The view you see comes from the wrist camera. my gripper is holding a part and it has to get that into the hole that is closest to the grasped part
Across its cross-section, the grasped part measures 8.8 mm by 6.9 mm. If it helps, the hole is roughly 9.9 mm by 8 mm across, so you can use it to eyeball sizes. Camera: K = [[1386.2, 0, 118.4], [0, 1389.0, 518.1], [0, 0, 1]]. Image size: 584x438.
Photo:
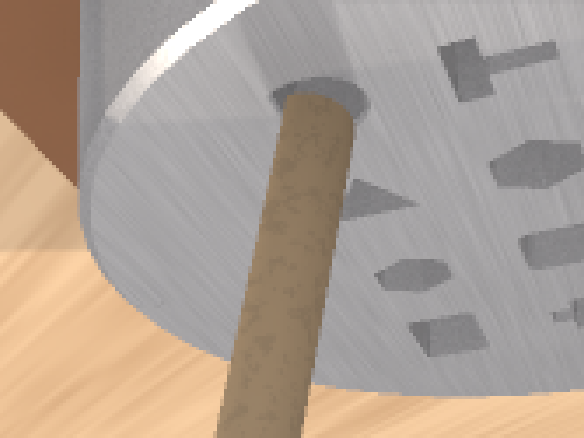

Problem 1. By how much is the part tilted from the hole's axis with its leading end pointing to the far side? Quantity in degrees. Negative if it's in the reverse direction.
13.6

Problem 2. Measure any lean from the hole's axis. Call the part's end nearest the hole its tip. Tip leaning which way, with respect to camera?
Away from the camera.

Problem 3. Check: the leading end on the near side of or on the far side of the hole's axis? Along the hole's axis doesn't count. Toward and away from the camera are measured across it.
near side

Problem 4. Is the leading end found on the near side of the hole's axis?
yes

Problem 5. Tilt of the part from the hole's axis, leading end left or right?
right

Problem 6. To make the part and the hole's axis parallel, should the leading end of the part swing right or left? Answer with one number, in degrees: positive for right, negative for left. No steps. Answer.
-10.1

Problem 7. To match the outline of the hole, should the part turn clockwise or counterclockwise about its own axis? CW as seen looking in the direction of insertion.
counterclockwise

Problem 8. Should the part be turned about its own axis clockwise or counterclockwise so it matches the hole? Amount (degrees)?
counterclockwise, 25.3 deg

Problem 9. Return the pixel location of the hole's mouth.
(314, 109)

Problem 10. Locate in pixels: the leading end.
(308, 125)

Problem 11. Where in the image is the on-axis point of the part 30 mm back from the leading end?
(257, 386)

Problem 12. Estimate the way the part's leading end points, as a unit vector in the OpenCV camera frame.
[0.21, -0.86, 0.46]

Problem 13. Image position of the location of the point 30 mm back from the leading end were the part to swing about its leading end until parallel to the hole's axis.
(322, 425)

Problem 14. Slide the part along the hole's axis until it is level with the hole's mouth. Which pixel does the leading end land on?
(307, 97)
